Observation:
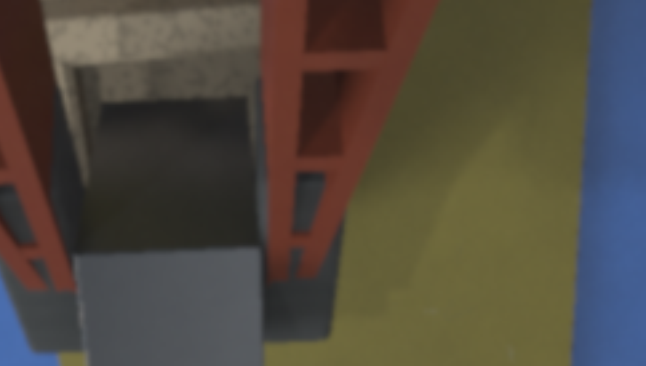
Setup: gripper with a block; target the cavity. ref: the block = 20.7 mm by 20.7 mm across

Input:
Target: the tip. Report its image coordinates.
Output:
(179, 164)

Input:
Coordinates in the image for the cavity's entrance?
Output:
(178, 149)

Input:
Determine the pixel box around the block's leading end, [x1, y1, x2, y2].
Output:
[101, 95, 251, 229]

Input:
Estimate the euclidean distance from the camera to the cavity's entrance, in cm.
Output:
17.9 cm

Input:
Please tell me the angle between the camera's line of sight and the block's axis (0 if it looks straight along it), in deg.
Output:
25.1 degrees

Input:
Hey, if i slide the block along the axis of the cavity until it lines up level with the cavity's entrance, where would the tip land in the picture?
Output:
(179, 163)

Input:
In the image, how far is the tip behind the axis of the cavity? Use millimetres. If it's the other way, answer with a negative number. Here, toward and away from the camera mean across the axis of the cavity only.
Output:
2

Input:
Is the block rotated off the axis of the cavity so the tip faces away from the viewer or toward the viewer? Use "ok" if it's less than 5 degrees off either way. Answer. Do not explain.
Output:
ok

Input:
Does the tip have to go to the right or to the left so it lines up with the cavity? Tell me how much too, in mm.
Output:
0 mm
